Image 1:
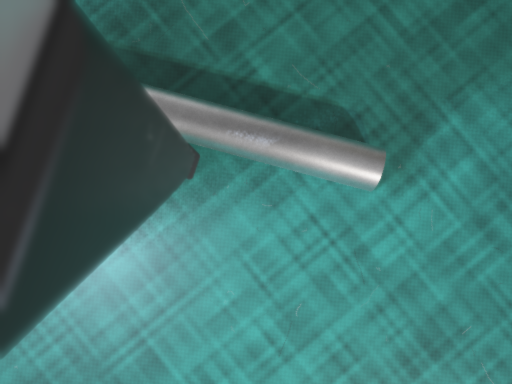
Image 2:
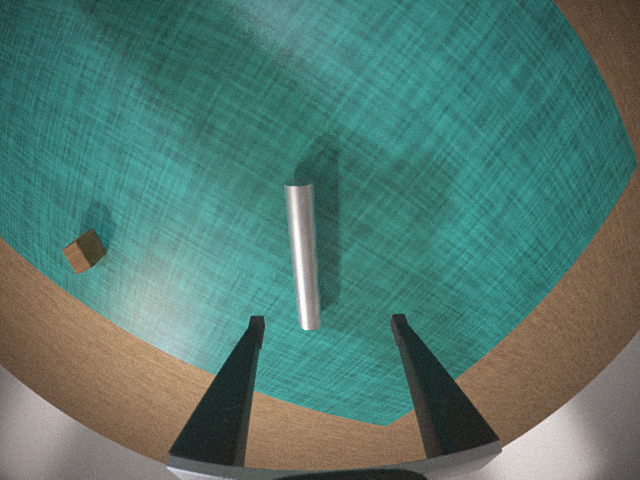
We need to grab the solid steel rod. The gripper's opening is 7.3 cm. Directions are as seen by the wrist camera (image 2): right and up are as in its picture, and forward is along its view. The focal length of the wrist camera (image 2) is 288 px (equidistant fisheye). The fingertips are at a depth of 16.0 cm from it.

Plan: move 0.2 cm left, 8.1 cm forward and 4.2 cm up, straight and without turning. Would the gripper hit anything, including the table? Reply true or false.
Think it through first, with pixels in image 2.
Path of the gripper's tip: (328, 321) to (322, 244)
Height above the table: 8.4 cm to -0.7 cm
After 8.5 cm, a finger hits the table at (368, 253).
Answer: true
